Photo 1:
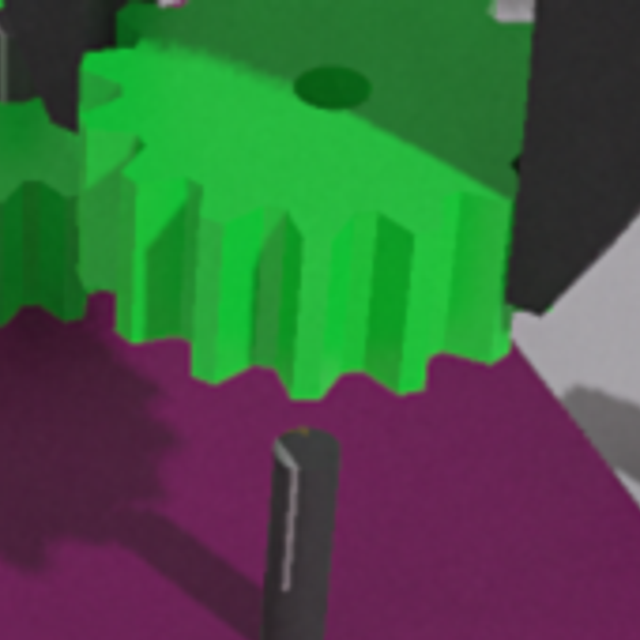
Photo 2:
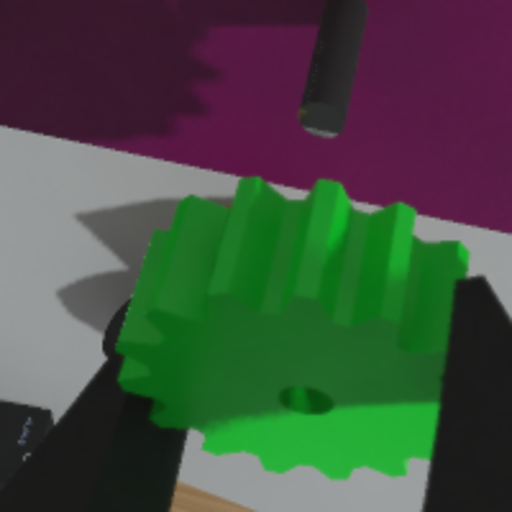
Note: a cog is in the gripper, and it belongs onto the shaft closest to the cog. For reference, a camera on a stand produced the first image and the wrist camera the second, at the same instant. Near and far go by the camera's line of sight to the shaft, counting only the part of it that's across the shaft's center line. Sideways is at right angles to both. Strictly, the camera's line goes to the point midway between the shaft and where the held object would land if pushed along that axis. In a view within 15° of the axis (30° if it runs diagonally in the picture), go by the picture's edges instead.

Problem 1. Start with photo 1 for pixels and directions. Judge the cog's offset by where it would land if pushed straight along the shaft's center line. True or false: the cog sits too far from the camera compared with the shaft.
False
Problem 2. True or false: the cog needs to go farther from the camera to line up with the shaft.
True
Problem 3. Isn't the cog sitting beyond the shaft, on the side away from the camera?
No
